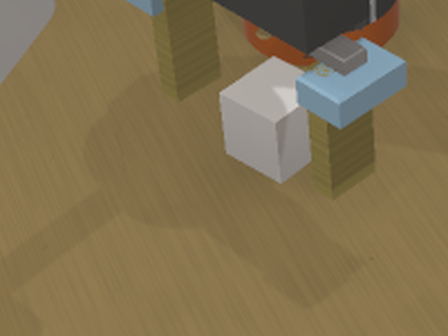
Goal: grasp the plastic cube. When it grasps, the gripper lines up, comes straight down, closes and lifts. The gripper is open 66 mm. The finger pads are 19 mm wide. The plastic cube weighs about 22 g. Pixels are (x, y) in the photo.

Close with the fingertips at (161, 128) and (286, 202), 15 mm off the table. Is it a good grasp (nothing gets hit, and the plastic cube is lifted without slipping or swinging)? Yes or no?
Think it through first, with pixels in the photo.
Way in: clear.
Between the pads: nothing. They close 8 mm to the side of it.
Answer: No
